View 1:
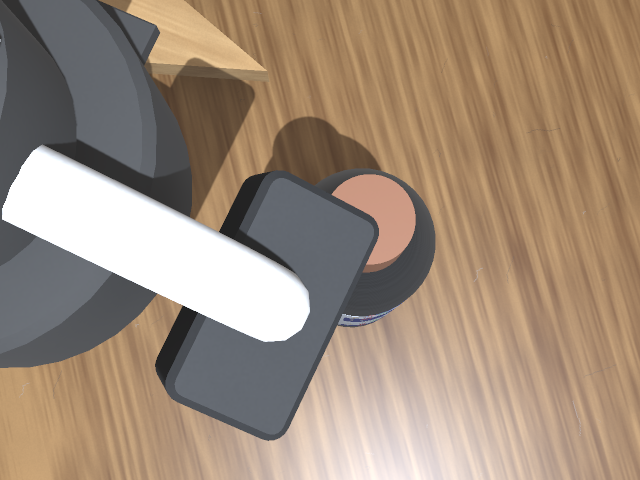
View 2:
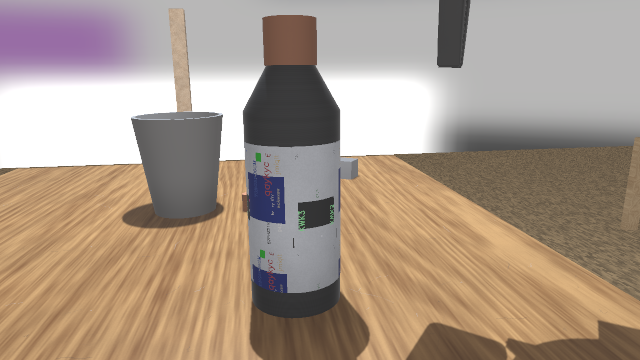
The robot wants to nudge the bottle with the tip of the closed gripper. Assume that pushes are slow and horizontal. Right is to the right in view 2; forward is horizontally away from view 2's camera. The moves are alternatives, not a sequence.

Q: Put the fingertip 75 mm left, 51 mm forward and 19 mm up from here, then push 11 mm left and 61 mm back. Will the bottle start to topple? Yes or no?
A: Yes

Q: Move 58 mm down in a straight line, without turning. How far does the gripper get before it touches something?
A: All the way

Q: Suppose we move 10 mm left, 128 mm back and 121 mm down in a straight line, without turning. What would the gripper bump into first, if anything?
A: The triangular block
